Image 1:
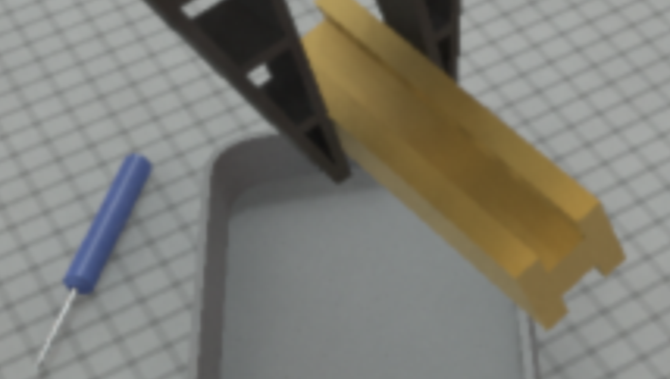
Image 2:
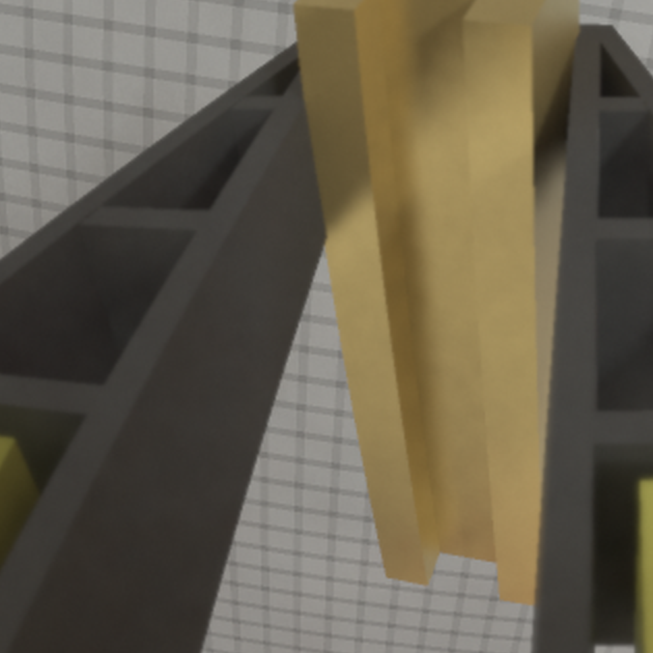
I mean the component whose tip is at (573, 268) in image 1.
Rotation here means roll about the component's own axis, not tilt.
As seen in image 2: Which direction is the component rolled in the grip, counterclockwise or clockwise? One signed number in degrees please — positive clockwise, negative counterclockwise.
+9
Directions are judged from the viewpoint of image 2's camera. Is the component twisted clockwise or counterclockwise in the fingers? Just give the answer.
clockwise
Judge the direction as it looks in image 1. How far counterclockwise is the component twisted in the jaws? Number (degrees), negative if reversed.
+9
